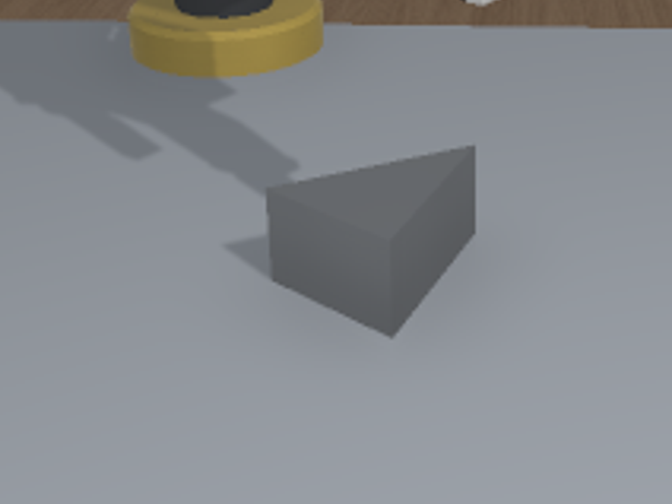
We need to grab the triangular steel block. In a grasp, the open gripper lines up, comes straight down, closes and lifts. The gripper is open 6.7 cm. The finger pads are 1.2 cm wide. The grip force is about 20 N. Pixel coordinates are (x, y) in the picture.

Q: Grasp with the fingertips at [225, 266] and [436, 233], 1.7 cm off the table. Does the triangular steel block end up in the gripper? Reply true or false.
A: false
